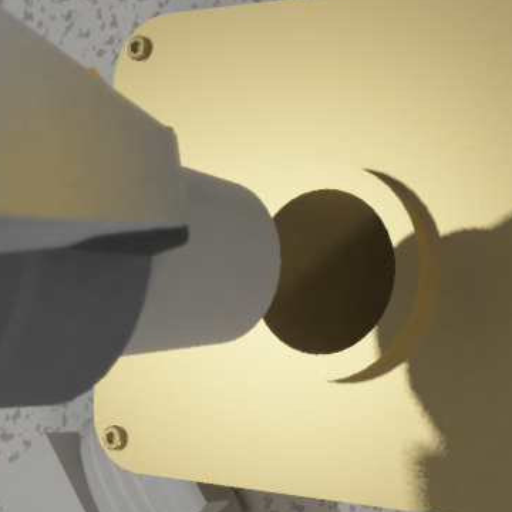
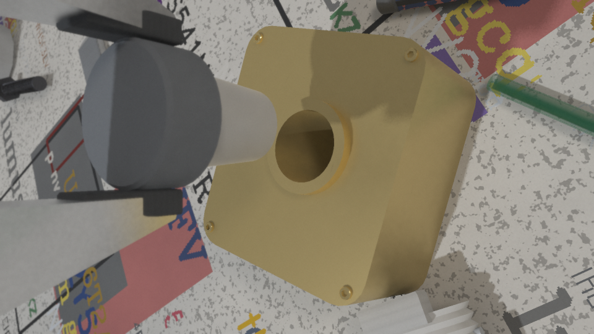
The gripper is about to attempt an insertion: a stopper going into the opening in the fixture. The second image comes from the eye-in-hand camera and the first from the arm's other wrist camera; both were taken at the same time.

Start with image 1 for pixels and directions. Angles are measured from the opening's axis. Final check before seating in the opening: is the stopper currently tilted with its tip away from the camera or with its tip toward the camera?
It is tilted with its tip 6° toward the camera.
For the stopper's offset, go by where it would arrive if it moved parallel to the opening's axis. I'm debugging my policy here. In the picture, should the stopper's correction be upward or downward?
Upward
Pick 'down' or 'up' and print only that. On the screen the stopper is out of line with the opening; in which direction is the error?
down
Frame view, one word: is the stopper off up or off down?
down
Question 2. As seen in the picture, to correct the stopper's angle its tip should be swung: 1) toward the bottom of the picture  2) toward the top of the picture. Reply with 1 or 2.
1
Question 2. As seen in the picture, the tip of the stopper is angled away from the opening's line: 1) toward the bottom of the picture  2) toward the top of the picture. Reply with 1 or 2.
2
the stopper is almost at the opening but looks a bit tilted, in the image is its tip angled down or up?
its tip is angled up.
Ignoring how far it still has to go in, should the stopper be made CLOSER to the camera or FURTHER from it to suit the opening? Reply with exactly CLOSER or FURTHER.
FURTHER
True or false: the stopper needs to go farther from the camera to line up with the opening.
True
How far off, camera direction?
2 mm too close to the camera.
